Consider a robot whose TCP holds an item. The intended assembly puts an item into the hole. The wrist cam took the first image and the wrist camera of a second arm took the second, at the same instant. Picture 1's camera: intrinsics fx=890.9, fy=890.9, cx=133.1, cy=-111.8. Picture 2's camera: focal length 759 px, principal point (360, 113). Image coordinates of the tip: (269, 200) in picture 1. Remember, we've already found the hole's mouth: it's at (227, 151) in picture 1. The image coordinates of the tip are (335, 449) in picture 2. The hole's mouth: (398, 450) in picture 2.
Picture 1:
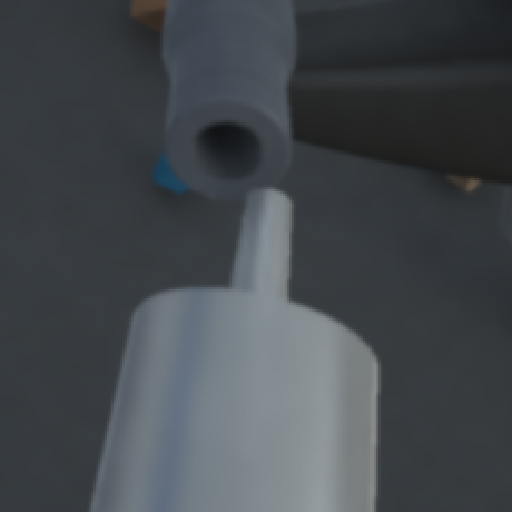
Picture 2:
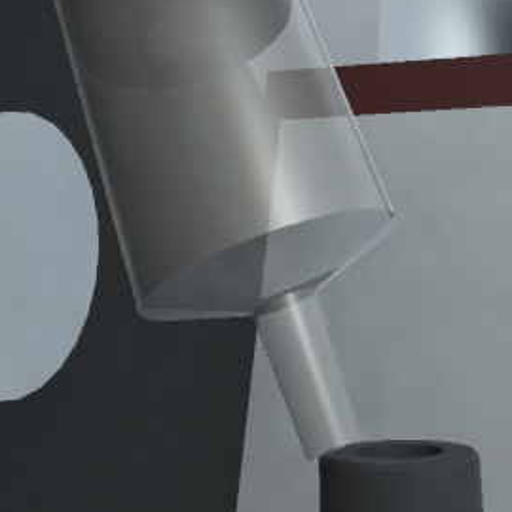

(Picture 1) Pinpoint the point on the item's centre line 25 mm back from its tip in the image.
(236, 469)
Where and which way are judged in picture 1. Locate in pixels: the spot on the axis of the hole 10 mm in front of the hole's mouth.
(226, 220)
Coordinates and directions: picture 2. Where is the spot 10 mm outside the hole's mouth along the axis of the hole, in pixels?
(394, 325)
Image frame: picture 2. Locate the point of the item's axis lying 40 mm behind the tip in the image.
(188, 25)
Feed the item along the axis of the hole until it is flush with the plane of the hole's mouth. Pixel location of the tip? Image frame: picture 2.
(336, 462)
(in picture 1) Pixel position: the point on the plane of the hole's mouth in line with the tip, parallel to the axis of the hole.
(269, 194)
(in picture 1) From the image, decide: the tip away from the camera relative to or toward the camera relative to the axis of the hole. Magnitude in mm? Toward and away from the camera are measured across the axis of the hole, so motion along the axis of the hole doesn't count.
Away, 5.4 mm
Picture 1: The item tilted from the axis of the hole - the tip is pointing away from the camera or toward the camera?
Toward
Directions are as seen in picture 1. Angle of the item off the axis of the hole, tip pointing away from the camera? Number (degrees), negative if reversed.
-20
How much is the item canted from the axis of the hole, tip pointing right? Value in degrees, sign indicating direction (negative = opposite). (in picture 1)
8
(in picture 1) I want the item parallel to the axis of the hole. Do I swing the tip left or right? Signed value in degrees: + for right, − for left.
-8
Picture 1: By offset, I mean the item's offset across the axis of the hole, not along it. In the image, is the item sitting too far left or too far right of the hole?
Right
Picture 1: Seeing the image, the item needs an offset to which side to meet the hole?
The left
